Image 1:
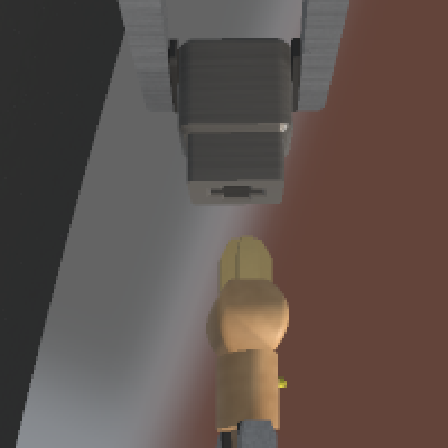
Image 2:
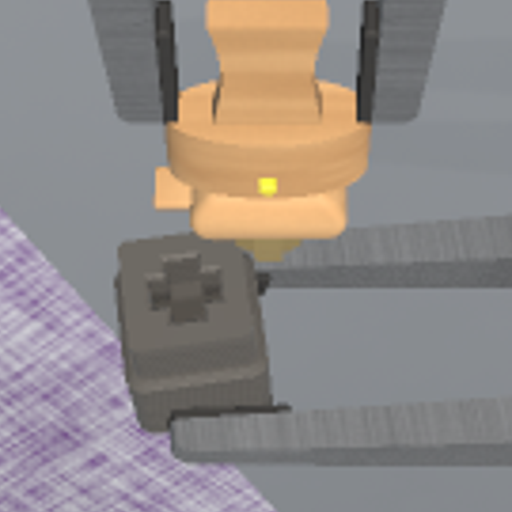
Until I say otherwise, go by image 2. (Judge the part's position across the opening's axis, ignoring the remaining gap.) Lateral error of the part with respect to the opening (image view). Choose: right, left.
Right
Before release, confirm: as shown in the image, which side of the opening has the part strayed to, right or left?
Right
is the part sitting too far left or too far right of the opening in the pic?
too far right
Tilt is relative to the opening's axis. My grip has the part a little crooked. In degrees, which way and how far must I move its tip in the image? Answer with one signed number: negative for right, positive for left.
-2.1°
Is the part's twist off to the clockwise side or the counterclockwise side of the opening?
clockwise
